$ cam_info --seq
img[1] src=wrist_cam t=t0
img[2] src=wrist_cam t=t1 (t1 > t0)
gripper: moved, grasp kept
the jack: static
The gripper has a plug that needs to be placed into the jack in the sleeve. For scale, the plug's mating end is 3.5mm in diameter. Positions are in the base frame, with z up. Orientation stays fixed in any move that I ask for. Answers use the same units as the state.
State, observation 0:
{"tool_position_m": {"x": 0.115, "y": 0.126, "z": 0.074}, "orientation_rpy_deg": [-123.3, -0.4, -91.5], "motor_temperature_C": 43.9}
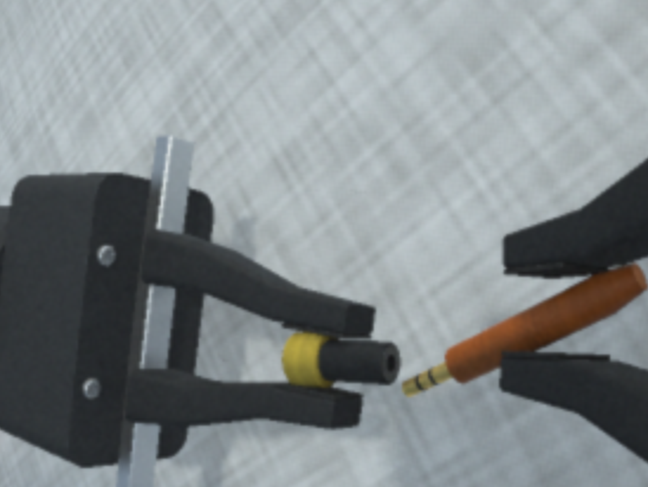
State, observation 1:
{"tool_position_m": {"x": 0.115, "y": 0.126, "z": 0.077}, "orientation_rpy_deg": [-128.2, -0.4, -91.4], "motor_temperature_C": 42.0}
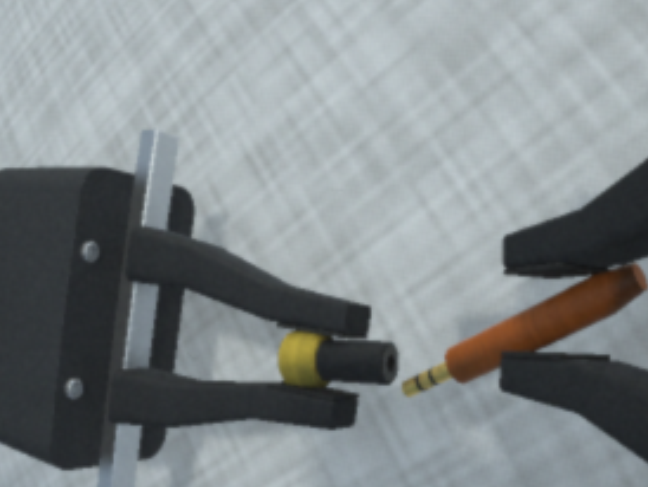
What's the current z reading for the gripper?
0.077 m
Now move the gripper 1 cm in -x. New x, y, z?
{"x": 0.105, "y": 0.126, "z": 0.077}
